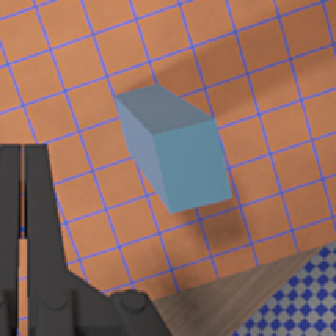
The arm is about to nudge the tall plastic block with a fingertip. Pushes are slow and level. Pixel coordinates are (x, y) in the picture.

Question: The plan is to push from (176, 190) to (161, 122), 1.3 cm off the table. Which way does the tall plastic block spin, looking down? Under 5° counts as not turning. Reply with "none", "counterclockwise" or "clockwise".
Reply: counterclockwise
